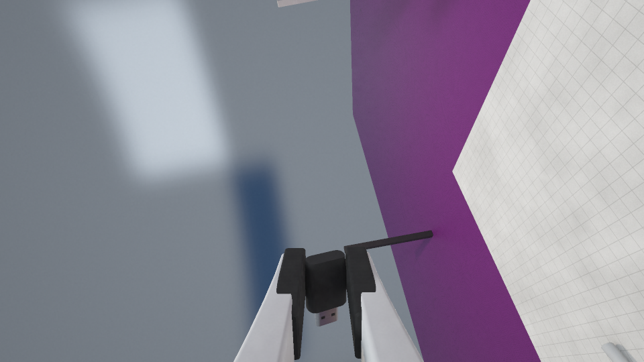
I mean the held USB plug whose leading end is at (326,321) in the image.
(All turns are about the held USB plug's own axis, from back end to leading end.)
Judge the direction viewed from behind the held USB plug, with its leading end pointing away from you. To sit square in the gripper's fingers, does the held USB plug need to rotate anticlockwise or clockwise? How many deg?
23° clockwise
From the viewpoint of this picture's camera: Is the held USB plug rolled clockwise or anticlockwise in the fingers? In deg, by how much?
23° anticlockwise
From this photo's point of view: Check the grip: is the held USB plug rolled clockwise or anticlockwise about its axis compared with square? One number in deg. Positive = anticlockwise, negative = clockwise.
23
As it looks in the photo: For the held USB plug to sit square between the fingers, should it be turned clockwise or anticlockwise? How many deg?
23° clockwise
